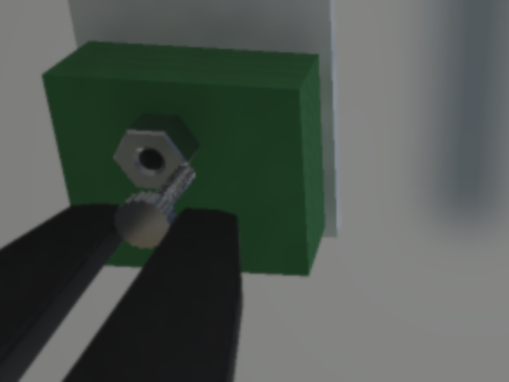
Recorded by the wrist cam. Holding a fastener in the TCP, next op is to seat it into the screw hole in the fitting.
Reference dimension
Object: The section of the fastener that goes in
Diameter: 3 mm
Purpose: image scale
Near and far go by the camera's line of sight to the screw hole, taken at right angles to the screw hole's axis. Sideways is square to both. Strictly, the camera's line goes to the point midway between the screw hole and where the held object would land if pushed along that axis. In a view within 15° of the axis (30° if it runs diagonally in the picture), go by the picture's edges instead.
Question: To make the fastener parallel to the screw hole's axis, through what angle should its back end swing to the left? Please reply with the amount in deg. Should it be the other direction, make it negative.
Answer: -3

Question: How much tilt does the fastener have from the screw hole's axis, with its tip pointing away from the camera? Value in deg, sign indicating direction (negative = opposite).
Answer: 4

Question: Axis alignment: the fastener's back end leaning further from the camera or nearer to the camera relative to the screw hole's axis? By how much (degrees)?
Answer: 4 deg nearer
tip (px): [185, 173]
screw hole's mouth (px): [149, 161]
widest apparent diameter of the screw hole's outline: 26 px
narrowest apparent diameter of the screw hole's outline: 20 px
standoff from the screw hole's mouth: 3.5 mm
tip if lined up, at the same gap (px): [140, 172]
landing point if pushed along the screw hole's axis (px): [193, 162]
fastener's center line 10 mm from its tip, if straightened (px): [162, 206]
